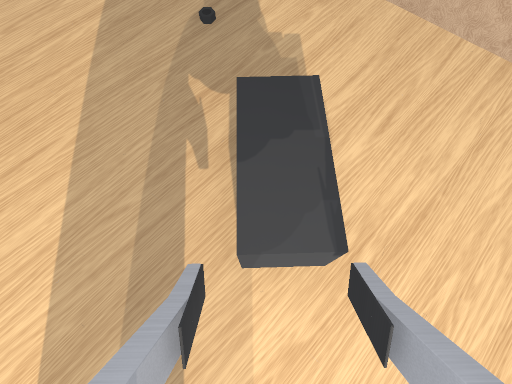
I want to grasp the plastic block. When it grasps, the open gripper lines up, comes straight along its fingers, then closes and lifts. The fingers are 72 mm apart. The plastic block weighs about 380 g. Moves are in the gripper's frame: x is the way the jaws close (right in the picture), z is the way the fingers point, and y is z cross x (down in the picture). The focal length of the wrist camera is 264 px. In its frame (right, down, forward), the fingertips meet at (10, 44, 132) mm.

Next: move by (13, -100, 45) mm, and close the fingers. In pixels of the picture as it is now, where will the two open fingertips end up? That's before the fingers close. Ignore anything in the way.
(231, 74) and (362, 73)

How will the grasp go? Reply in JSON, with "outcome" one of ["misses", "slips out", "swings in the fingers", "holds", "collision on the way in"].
{"outcome": "misses"}
